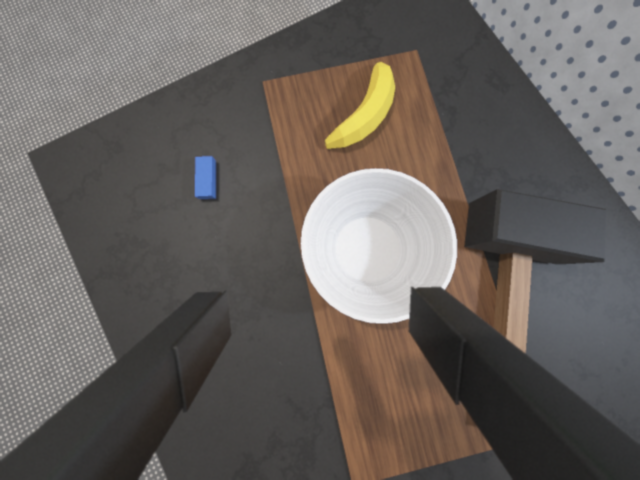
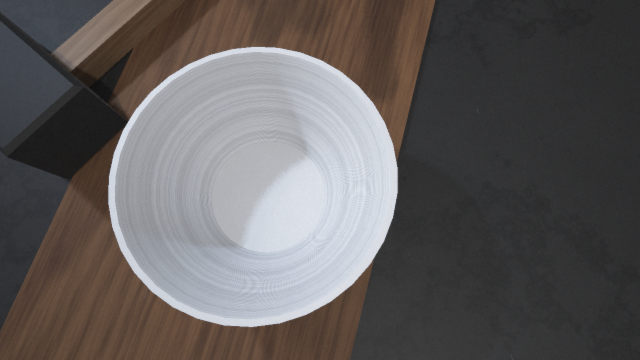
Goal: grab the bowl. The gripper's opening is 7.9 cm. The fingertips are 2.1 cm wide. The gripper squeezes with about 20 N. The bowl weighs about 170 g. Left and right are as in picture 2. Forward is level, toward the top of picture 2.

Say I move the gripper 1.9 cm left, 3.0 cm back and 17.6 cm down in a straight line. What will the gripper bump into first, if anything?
Nothing
